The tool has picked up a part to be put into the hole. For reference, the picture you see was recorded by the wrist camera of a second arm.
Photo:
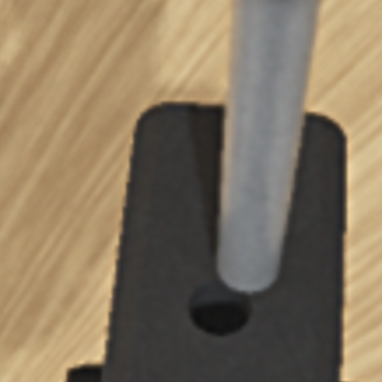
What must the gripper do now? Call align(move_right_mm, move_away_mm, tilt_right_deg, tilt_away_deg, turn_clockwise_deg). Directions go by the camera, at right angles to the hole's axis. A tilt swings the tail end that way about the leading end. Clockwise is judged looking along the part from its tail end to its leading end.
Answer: align(-1.8, -2.3, 0, 0, 0)
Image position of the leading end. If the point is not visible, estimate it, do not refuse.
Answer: (247, 269)
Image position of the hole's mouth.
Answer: (219, 307)
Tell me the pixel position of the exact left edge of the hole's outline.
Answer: (188, 304)
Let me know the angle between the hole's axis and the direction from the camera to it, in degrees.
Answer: 28
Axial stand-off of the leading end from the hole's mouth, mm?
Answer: 2.3 mm
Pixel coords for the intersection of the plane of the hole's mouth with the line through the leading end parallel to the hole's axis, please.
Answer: (246, 284)
